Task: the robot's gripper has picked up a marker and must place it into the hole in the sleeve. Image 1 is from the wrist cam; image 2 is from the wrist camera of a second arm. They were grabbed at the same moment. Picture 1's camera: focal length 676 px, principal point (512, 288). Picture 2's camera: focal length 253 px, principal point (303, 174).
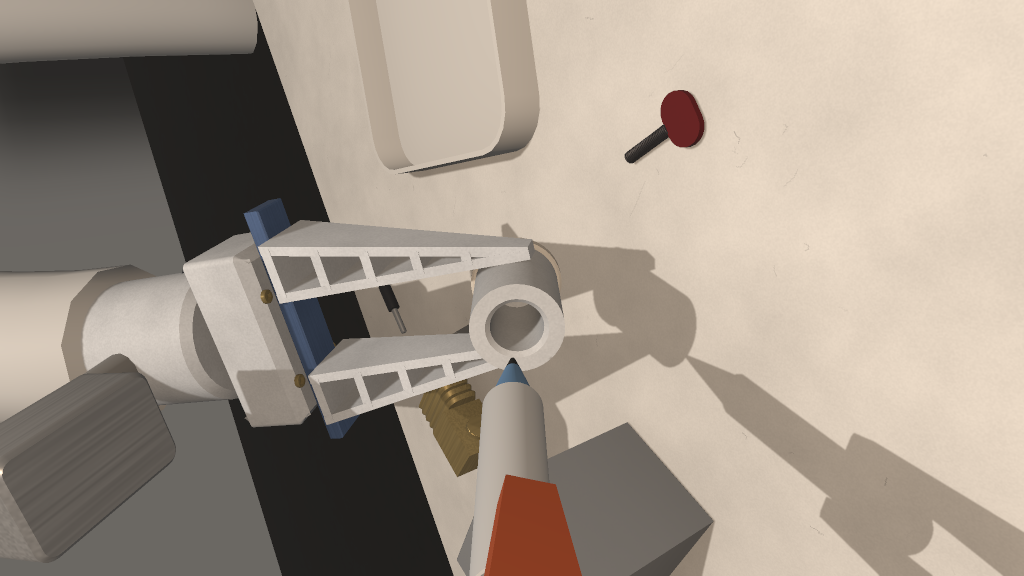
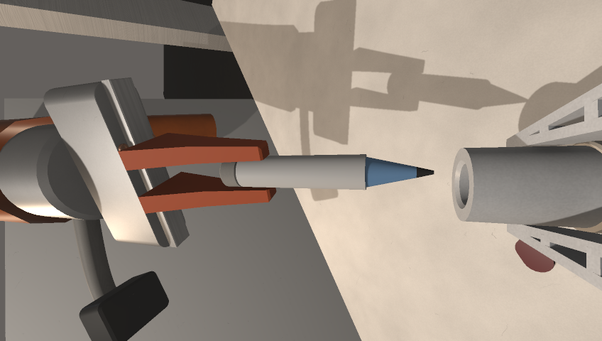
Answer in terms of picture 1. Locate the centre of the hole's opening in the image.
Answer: (517, 328)
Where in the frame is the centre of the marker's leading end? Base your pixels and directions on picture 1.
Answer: (512, 359)
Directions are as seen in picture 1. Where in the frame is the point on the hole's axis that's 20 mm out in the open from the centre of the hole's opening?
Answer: (517, 359)
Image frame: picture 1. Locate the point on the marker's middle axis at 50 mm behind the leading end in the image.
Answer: (512, 465)
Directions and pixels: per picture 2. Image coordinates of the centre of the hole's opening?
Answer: (461, 184)
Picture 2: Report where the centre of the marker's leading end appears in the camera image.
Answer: (433, 172)
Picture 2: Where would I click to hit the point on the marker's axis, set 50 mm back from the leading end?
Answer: (313, 171)
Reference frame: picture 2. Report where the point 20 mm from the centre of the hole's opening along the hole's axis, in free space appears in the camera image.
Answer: (407, 183)
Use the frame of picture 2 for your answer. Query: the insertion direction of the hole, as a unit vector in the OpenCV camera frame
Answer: [0.95, 0.01, -0.30]
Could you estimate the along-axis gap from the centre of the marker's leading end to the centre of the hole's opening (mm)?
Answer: 10.3 mm
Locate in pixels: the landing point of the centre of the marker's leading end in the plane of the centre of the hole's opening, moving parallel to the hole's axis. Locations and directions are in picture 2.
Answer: (463, 172)
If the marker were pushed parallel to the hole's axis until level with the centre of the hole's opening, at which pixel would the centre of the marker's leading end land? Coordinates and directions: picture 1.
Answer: (512, 344)
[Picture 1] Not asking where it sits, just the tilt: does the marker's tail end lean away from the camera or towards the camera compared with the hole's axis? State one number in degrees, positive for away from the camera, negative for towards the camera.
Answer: 0
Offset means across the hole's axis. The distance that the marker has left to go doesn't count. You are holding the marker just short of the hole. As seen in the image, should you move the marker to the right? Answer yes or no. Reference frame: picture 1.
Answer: Yes
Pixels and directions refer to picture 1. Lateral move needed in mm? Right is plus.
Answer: 1.4 mm
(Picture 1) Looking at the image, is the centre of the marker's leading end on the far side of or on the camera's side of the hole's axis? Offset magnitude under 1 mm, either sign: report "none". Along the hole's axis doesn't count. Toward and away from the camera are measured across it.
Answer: far side
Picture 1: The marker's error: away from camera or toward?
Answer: Away from the camera.
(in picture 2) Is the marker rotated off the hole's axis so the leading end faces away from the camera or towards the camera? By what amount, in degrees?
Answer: 0°
